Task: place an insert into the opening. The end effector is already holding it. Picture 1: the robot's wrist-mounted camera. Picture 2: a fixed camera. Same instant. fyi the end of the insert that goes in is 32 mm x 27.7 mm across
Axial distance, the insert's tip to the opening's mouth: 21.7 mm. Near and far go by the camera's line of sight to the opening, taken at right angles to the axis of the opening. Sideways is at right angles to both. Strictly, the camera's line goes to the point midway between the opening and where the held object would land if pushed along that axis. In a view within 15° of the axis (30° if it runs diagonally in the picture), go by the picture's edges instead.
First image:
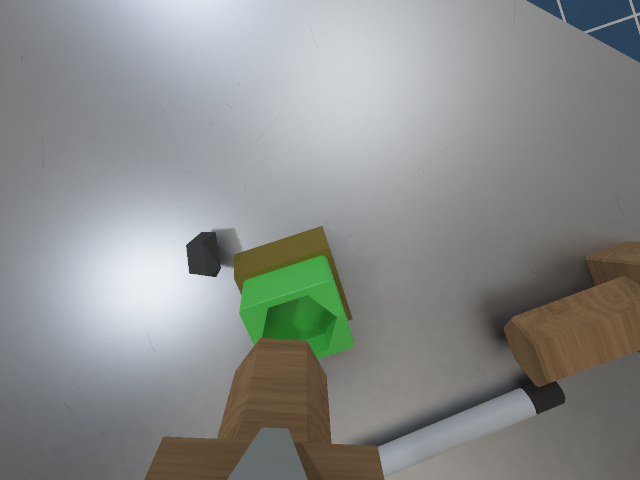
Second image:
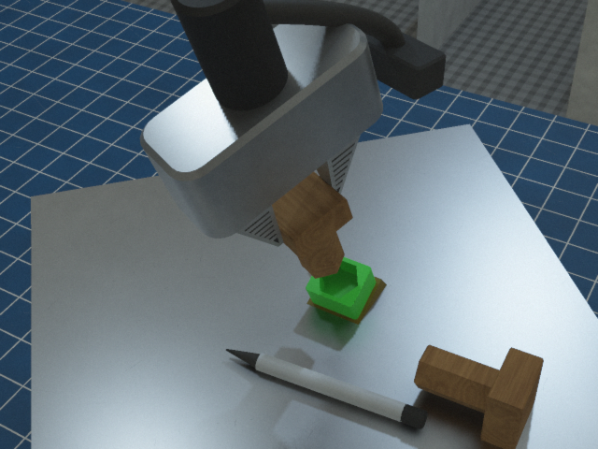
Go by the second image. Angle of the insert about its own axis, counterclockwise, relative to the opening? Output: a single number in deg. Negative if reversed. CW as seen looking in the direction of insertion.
-22

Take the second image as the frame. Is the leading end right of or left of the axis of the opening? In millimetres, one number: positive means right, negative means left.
-4.6

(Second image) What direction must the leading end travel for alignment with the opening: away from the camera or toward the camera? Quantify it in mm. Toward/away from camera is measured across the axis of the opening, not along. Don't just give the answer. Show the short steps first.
The second image: leading end at (323, 260), opening at (338, 278)
The first image: leading end at (281, 371), opening at (299, 329)
Let g be the gap along the axis, d the offset away from the second image's camera, and s the offset to the right in the second image
s ≈ -4.6 mm
In the second image it looks 15.6 mm out along the axis: 0.47 g + 0.89 d + 0.01 s = 15.6
In the first image it looks 13.5 mm out along the axis: 0.58 g - 0.39 d - 0.72 s = 13.5
Solving: g = 21.7 mm, d = 6.1 mm
Answer: Toward, 6.1 mm

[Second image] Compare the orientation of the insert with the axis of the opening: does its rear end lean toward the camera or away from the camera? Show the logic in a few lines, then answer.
If it were straight, the insert would be seen about 29° from end-on
It's seen about 35° from end-on
Its rear end leans 35 - 29 = 6° away from the camera, so its leading end points toward the camera
Answer: Away

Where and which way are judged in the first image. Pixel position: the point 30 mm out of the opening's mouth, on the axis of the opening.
(304, 382)

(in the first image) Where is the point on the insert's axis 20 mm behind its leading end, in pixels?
(277, 413)

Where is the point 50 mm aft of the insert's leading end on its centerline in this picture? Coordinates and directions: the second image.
(307, 221)

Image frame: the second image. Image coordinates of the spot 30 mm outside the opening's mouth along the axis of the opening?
(330, 260)

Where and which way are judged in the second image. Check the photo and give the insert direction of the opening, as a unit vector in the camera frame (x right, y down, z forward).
[0.22, 0.48, 0.85]

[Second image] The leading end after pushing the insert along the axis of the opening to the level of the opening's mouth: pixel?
(329, 274)

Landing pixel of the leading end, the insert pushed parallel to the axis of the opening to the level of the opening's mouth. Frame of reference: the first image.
(280, 334)
